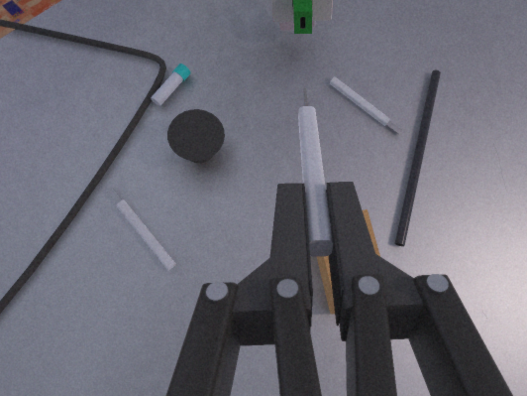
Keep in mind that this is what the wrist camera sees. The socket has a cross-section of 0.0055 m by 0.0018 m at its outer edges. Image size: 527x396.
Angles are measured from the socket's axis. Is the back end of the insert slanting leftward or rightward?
It slants rightward.
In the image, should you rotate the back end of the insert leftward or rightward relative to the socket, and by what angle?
Leftward, 2°
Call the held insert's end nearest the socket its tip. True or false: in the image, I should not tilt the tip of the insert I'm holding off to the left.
True
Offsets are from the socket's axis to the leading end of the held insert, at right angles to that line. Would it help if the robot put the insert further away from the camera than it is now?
No
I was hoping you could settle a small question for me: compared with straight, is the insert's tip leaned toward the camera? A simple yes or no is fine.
No
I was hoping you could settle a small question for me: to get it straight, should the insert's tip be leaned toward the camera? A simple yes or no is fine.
Yes
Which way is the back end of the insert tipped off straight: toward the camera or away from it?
The back end is tipped toward the camera.
